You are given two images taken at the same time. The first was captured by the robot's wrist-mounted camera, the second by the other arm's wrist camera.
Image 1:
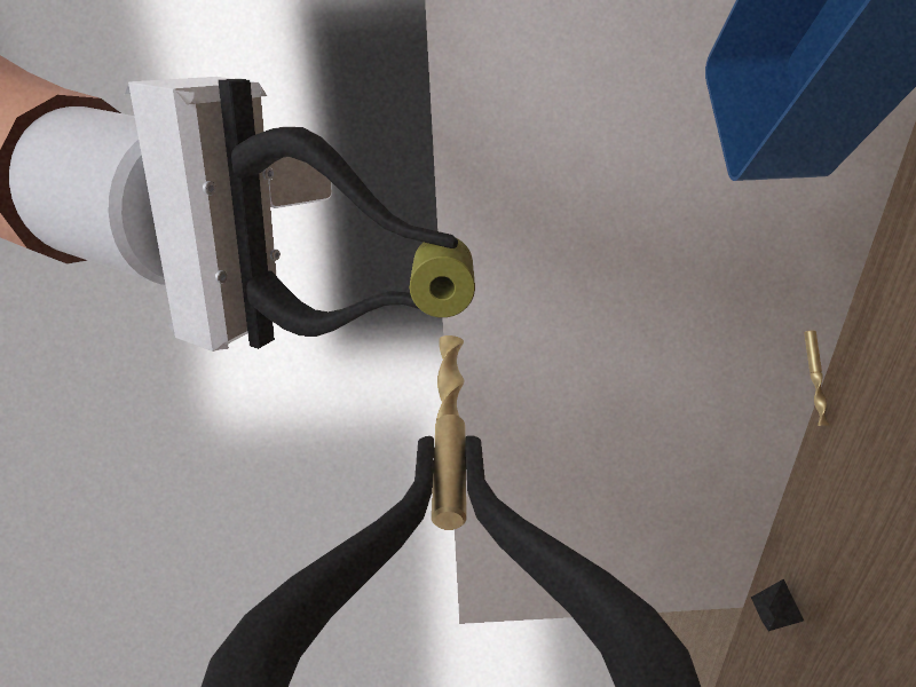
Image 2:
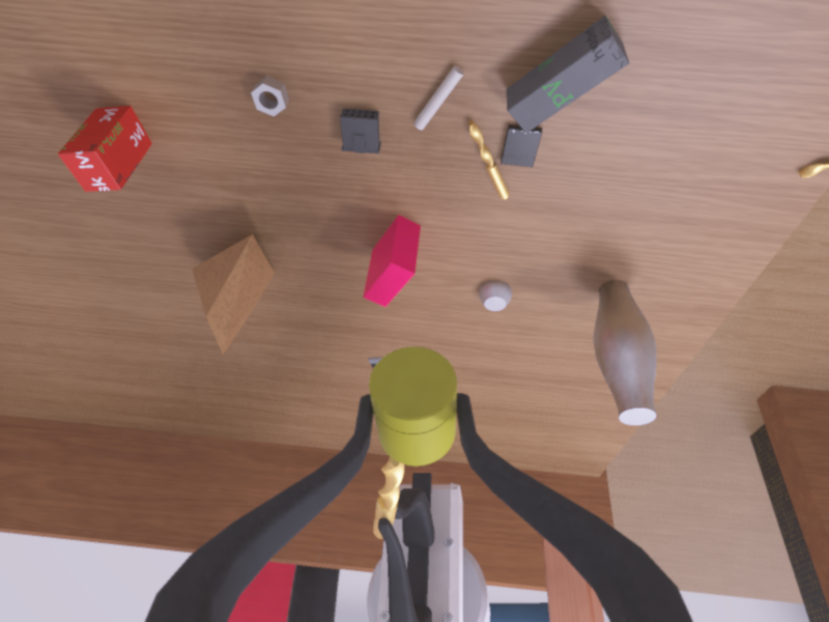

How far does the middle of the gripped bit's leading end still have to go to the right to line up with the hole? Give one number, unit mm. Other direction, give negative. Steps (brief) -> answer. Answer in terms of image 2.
Leading end at (395, 455), hole at (416, 430)
Gap along the axis ≈ 21.7 mm
Pushed straight in, it lands at (389, 420)
Its miss has a component of 25.9 px to the left
Scale that way ≈ 3.67 px/mm
Offset = 25.9 / 3.67 = 7.1 mm
=> 7.1
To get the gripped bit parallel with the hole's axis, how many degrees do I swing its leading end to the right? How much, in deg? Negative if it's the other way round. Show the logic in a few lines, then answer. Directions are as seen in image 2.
Leading end at (395, 455)
50 mm back along its center line: (384, 516)
If it were straight, that would be at (404, 516)
The difference has a component of 19.7 px to the left
At about 2.67 px/mm, that's 19.7 / 2.67 = 7.4 mm
Its rear end leans asin(7.4 / 50) = 9° that way, so its leading end points to the right
=> -9
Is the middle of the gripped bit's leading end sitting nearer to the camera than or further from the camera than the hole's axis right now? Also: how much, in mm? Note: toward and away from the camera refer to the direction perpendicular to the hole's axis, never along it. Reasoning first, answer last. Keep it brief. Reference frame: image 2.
Image 2: leading end at (395, 455), hole at (416, 430)
Image 1: leading end at (451, 340), hole at (442, 288)
Let g be the gap along the axis, d the offset away from image 2's camera, and s the offset to the right in image 2
s ≈ -7.1 mm
In image 2 it looks 7.1 mm out along the axis: 0.48 g - 0.88 d - 0.04 s = 7.1
In image 1 it looks 3.2 mm across the axis (right is positive): 0.99 d + 0.13 s = 3.2
Solving: g = 21.8 mm, d = 4.2 mm
=> Further, 4.2 mm
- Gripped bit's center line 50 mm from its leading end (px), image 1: (449, 467)
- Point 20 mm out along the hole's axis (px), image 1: (441, 313)
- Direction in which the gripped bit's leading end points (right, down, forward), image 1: [0.00, -0.58, 0.82]
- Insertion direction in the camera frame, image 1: [-0.01, -0.45, 0.89]
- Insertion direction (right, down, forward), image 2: [-0.04, -0.65, -0.76]
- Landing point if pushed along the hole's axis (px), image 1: (451, 310)
